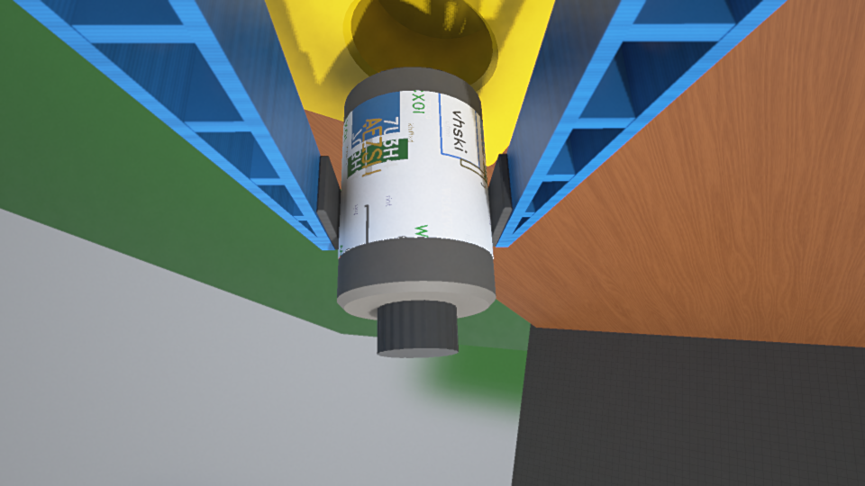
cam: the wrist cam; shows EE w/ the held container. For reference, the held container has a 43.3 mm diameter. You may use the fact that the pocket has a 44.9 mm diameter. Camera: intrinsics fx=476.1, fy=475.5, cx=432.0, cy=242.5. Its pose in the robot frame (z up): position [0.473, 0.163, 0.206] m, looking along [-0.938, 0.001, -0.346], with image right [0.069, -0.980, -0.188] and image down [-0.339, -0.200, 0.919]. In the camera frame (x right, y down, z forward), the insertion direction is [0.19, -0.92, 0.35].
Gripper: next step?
Swing the held container's back end 12° left, pivoting on its leading end. Shift the held container 2.4 mm left and 9.1 mm towards the camera. Then slide it straight in.
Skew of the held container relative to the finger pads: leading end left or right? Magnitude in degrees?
0°
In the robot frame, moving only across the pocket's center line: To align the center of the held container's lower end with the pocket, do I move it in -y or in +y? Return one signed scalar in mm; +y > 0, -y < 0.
1.2
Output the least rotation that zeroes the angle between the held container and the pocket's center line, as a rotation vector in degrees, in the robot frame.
[-13, 0, 0]
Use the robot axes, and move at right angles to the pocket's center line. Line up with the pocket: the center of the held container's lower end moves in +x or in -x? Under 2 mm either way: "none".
+x
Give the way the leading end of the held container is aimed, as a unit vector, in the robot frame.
[0.00, 0.22, -0.98]
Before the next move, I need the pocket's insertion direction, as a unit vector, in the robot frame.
[0.00, 0.00, -1.00]
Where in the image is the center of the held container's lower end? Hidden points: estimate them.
(413, 108)
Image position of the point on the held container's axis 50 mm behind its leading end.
(416, 257)
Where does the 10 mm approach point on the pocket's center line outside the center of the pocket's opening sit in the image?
(413, 75)
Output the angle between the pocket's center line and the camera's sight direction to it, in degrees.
49°
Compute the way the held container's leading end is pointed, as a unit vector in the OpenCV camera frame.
[-0.03, -0.94, 0.34]
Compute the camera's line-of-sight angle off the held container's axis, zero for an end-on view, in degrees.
55°
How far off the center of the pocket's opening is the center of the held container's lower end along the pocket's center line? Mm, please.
14.9 mm
